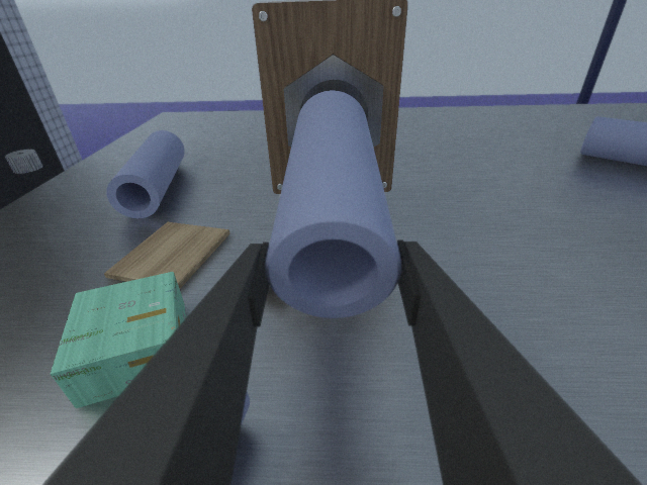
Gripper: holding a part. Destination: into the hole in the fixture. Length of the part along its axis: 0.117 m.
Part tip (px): [331, 127]
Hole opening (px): [333, 117]
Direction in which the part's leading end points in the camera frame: [0.02, -0.62, 0.79]
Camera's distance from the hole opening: 21.6 cm
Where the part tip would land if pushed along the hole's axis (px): [331, 119]

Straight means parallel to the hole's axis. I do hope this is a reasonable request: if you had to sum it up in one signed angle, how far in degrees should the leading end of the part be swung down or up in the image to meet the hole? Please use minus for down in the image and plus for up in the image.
-3°

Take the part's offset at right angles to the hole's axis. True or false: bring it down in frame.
False

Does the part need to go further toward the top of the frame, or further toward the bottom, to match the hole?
Further toward the top

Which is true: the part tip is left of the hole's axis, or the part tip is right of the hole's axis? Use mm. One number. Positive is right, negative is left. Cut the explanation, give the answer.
-1

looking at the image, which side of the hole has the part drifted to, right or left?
left
